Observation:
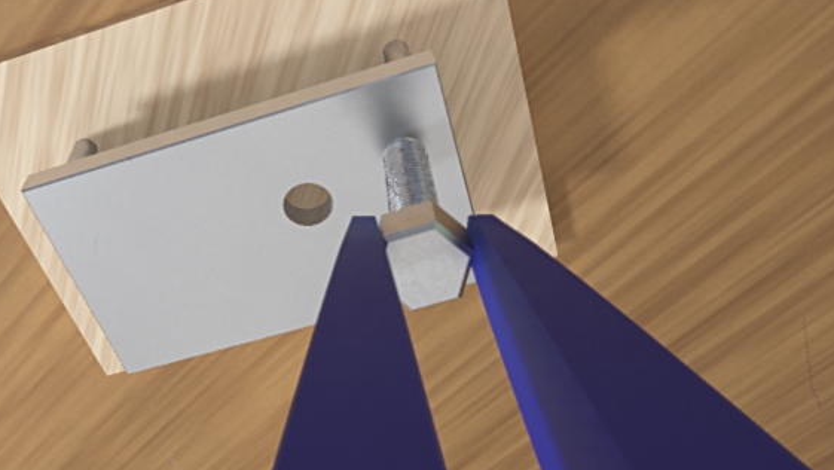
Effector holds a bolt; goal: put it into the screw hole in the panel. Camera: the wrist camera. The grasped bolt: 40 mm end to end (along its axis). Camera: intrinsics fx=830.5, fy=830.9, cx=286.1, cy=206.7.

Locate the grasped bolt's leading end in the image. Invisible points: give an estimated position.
(405, 157)
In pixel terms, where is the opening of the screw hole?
(308, 204)
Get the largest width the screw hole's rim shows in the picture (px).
50
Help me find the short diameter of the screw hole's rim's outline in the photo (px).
43
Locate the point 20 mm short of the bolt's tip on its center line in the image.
(413, 205)
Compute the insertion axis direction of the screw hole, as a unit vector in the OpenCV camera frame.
[-0.01, -0.52, 0.85]
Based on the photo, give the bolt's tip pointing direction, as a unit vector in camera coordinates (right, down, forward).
[0.07, -0.43, 0.90]
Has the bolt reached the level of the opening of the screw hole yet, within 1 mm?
Yes
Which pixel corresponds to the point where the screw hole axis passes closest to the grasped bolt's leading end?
(308, 206)
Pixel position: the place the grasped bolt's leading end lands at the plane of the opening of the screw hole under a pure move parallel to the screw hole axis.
(405, 155)
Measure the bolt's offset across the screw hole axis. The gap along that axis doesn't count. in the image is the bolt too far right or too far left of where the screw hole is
too far right
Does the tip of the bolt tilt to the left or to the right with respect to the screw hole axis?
Right
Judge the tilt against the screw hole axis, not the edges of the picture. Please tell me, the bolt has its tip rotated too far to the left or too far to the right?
Too far to the right.
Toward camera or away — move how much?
6.9 mm away from the camera.
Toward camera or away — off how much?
6.9 mm toward the camera.
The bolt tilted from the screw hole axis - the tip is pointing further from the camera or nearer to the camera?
Further
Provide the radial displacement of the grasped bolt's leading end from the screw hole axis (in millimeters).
20.0
